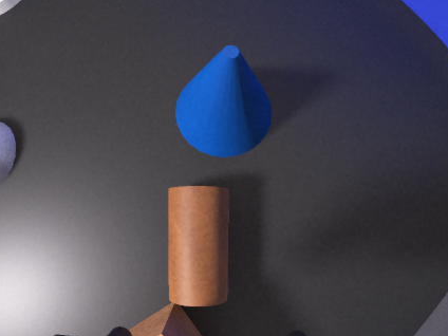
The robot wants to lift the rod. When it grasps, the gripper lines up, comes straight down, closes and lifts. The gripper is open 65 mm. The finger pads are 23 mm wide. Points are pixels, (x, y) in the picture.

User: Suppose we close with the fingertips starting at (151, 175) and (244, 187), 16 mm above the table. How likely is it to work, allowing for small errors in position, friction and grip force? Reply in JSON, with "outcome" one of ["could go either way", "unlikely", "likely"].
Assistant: {"outcome": "could go either way"}
